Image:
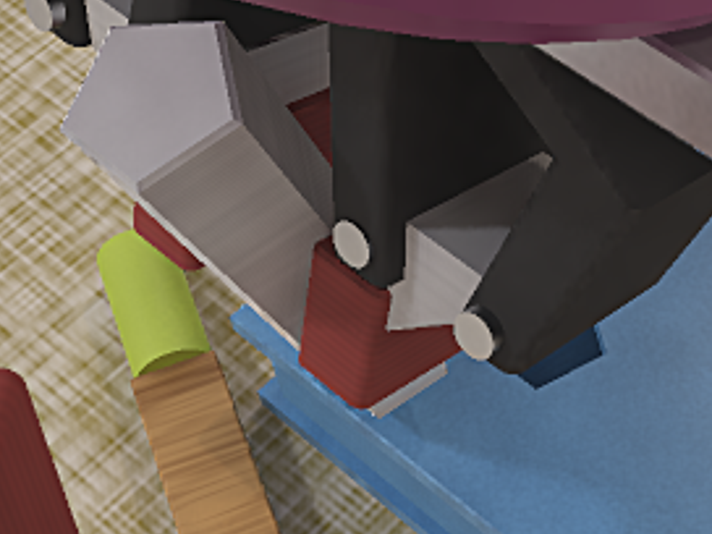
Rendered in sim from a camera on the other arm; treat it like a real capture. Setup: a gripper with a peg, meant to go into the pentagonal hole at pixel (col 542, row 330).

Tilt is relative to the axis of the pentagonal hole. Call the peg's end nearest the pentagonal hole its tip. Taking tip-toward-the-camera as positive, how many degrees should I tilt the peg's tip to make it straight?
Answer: 12 degrees
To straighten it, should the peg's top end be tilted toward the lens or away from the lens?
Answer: Away from the lens, 12 degrees.
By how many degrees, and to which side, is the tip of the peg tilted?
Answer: 12° to the right
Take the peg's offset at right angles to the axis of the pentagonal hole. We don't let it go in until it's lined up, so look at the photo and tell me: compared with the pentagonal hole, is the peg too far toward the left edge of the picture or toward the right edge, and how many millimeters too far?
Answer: Toward the left edge, 20.4 mm
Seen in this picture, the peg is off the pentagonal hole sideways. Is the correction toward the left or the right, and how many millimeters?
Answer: Toward the right, 20.4 mm
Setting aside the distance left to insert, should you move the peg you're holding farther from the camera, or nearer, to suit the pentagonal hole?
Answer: Farther
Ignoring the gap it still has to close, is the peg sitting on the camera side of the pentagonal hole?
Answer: Yes
